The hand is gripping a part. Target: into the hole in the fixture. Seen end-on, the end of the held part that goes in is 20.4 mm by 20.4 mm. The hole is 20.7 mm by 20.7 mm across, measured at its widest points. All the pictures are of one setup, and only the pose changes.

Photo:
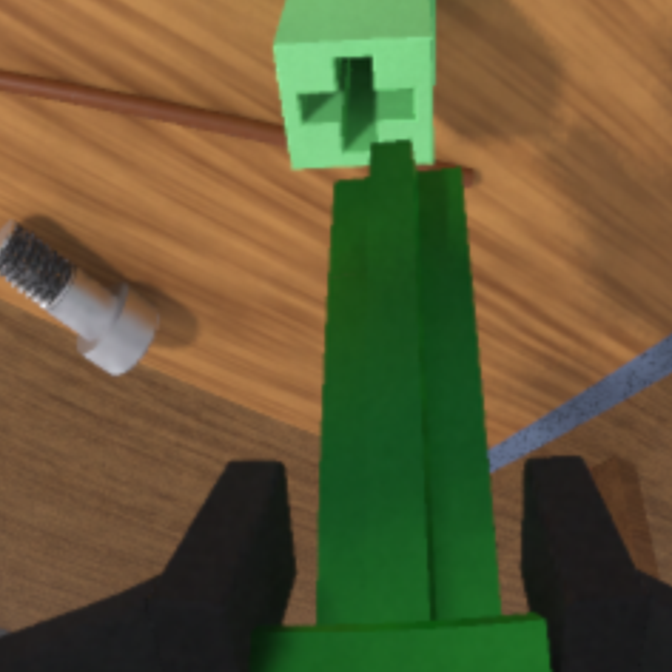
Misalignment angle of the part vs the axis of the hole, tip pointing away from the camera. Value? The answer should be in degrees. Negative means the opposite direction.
-6
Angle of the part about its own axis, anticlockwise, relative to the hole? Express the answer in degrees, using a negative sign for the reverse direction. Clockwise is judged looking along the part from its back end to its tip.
6
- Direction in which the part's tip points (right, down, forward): [-0.05, -0.79, 0.62]

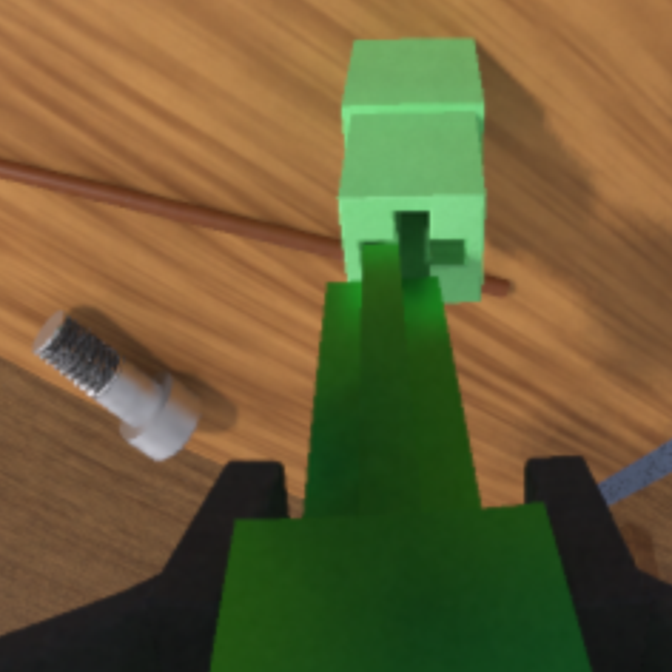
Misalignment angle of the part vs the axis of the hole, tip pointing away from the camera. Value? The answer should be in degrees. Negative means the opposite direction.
16
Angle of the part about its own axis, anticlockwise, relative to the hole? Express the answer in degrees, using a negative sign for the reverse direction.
0
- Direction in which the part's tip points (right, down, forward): [-0.08, -0.43, 0.90]

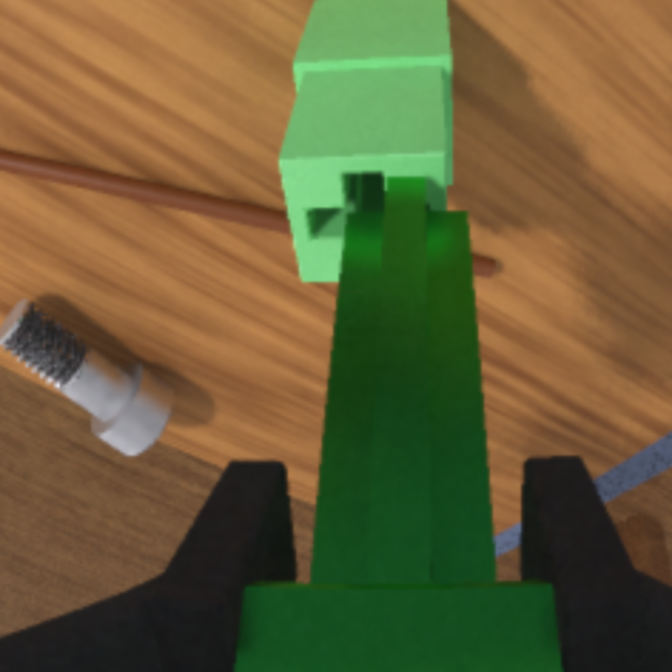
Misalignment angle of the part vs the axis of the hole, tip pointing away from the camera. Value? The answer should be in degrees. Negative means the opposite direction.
0
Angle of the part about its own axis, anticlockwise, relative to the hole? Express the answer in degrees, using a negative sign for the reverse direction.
-1
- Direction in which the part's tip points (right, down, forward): [-0.02, -0.67, 0.74]

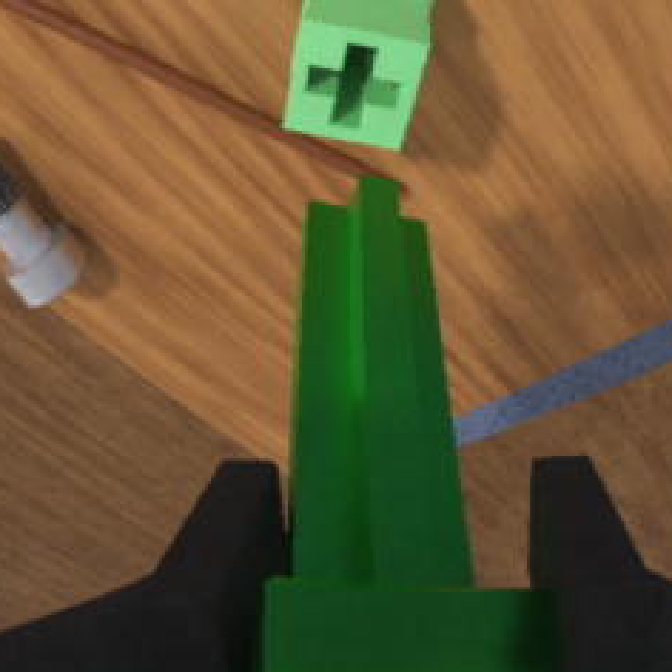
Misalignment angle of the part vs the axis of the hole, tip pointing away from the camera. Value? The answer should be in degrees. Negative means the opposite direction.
0
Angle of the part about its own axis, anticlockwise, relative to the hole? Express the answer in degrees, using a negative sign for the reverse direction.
-2
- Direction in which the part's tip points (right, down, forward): [-0.10, -0.67, 0.73]

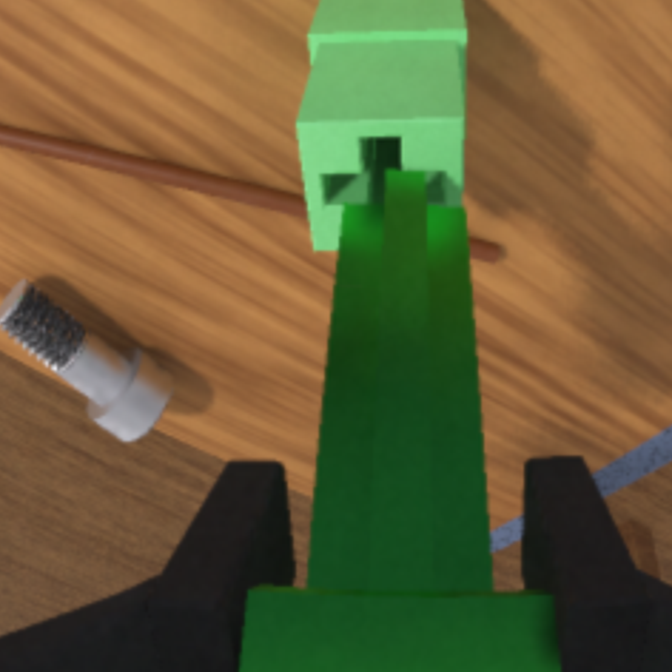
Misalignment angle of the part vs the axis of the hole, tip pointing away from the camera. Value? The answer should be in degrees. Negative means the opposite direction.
-2
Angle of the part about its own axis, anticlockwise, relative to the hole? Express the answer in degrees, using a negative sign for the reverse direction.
-4
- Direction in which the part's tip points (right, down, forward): [-0.02, -0.69, 0.72]

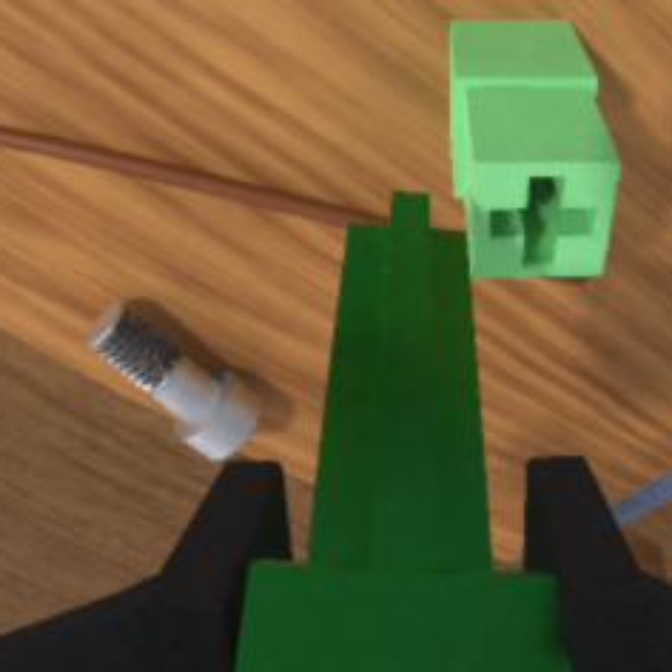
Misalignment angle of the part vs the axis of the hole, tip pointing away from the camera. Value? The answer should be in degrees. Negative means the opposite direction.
2
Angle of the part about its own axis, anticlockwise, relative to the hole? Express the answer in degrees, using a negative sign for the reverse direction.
-6
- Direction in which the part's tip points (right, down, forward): [-0.02, -0.62, 0.79]
